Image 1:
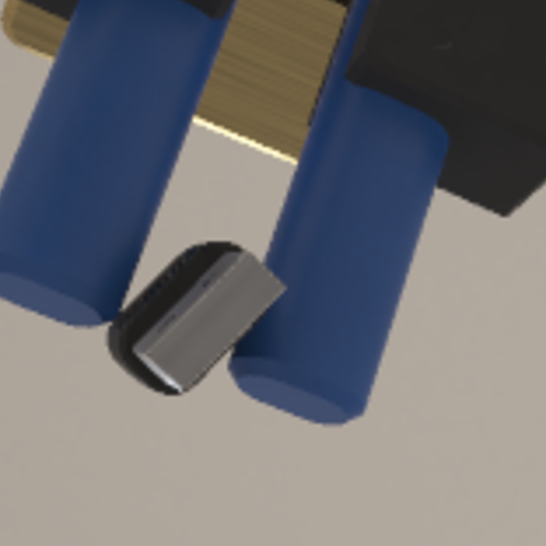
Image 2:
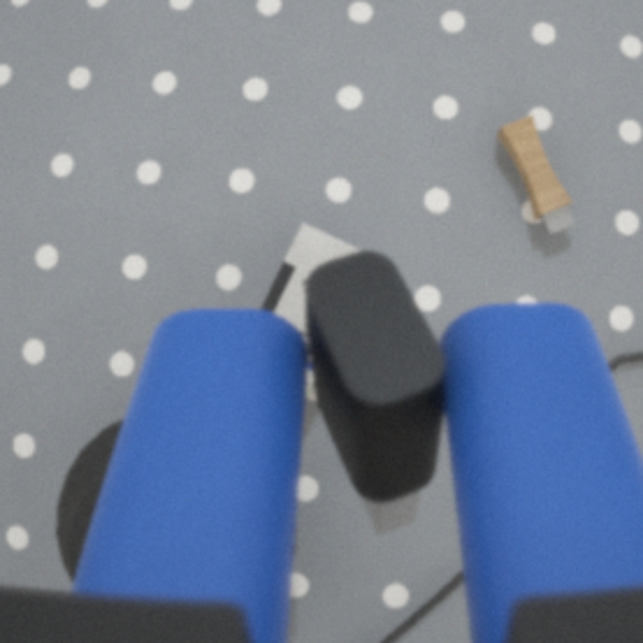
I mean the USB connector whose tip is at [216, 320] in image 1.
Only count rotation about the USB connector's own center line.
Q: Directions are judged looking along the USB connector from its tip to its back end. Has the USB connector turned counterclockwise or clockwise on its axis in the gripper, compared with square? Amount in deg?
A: Clockwise, 22°
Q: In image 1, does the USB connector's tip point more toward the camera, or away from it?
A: Toward
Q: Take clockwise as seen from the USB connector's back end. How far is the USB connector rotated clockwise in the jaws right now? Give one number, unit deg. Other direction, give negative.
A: -22
